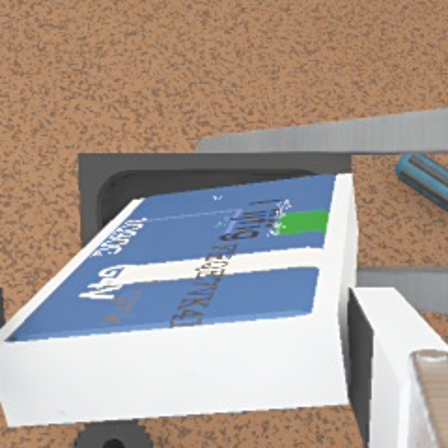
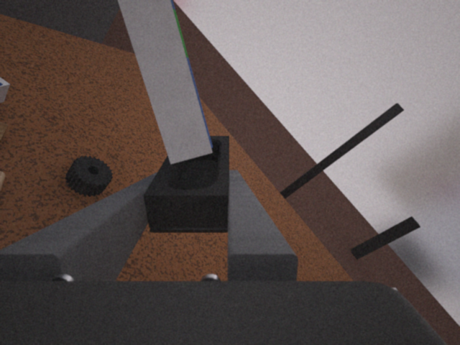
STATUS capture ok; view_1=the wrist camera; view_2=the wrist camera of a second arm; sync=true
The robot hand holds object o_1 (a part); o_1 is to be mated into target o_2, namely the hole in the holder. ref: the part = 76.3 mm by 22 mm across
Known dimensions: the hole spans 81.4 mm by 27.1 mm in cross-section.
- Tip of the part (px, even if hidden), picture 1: (243, 215)
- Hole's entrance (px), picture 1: (216, 212)
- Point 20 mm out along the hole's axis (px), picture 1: (216, 214)
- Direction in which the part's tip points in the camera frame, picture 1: [0.14, -0.40, 0.91]
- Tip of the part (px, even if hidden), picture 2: (193, 147)
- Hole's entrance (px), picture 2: (197, 157)
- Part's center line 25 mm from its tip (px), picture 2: (181, 106)
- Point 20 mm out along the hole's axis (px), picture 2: (195, 128)
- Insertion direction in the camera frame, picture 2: [0.00, 0.90, 0.43]
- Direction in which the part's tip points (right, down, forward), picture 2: [0.25, 0.94, 0.25]
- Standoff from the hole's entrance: 10.4 mm
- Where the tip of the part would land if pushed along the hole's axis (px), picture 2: (194, 163)
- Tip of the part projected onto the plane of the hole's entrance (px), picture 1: (241, 214)
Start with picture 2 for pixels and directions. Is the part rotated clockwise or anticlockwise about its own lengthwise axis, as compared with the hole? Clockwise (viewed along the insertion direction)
Anticlockwise
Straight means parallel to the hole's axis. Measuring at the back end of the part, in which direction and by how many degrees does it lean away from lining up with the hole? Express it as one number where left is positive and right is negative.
+12.6°
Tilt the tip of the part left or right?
Left
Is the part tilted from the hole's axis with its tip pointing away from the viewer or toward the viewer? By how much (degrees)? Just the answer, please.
12.9 deg toward
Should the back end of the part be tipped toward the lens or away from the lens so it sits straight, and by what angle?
Toward the lens, 12.9°
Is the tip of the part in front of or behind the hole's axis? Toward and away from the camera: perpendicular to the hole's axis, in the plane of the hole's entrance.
In front
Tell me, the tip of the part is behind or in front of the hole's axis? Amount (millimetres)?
8.9 mm in front
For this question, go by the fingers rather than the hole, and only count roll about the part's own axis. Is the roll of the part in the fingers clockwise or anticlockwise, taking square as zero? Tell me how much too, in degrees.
9.1 deg anticlockwise
